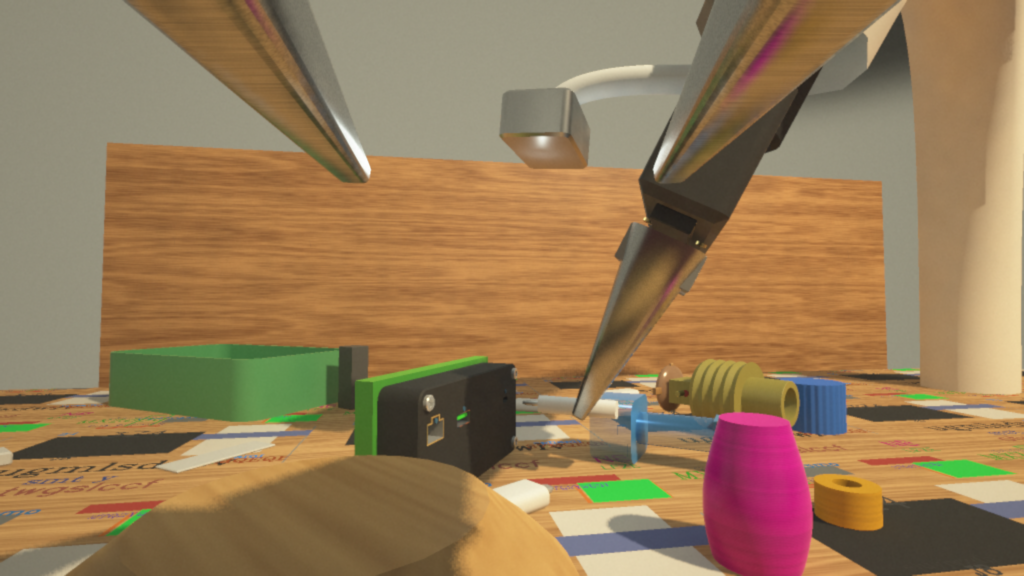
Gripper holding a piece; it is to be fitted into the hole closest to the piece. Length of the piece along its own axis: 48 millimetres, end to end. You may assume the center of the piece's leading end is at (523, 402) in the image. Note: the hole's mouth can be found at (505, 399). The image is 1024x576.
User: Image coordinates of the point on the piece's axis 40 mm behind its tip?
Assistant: (600, 408)
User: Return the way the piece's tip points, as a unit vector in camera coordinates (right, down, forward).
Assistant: [-0.96, -0.01, 0.29]
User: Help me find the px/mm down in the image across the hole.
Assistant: 1.9
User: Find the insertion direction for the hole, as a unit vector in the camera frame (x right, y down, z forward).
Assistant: [-0.94, 0.01, 0.35]
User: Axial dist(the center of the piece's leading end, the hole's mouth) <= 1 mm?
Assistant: No
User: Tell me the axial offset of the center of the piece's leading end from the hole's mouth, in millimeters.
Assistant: 11.2 mm
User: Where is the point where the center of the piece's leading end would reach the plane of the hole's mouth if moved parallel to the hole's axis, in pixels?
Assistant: (503, 400)
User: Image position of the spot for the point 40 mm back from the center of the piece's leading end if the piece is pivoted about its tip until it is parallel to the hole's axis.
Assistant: (599, 407)
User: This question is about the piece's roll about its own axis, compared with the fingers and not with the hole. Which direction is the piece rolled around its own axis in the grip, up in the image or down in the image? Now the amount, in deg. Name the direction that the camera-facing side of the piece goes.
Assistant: Unclear from this view: probably between 21° up and 16° down. I'd look again from closer, or from another side.
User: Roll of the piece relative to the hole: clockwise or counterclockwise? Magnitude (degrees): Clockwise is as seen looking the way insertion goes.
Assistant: Hard to tell from this view: probably between 37° clockwise and 1° counterclockwise. A closer look or another angle would help.
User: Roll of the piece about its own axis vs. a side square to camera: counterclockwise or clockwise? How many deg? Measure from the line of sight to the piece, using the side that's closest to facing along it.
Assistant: Can't tell exactly from this view: probably between 28° clockwise and 10° counterclockwise. I'd look again from closer, or from another side.
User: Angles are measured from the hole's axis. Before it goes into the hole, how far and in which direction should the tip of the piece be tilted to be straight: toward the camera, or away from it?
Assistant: 4° away from the camera
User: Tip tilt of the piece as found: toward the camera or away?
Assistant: As found, the tip is tilted 4° toward the camera.
